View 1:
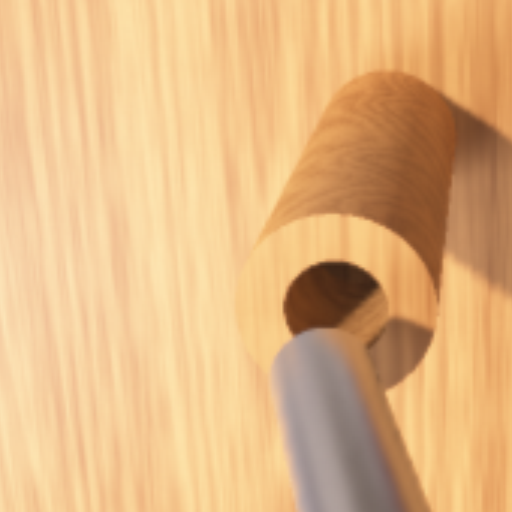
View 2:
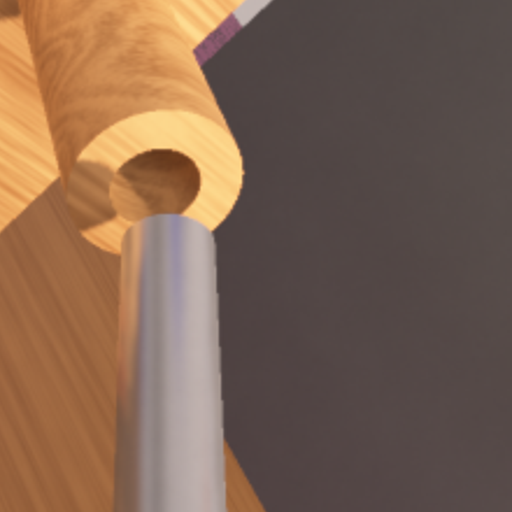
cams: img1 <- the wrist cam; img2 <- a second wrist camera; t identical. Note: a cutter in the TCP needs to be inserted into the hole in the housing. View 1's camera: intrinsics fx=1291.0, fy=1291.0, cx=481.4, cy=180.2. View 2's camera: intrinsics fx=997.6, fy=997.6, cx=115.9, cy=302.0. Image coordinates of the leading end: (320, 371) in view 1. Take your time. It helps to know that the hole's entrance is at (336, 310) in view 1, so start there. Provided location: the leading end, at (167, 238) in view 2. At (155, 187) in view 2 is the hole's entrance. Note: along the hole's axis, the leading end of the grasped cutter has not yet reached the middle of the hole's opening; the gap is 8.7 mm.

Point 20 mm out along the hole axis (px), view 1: (301, 425)
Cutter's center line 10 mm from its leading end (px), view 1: (340, 435)
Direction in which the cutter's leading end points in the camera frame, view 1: [-0.25, -0.31, 0.92]
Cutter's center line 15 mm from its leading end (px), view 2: (168, 386)
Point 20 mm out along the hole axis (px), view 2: (208, 339)
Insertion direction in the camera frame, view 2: [-0.18, -0.68, 0.71]
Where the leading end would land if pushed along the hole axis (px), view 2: (147, 178)
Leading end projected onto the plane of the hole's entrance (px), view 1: (334, 325)
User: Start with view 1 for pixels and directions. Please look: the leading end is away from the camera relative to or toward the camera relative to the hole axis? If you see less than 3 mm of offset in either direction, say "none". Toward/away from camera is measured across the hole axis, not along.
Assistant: none
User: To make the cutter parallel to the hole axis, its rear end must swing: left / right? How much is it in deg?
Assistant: 14.8° left
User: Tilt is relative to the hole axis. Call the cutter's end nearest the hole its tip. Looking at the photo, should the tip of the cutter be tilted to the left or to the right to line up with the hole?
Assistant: To the right.
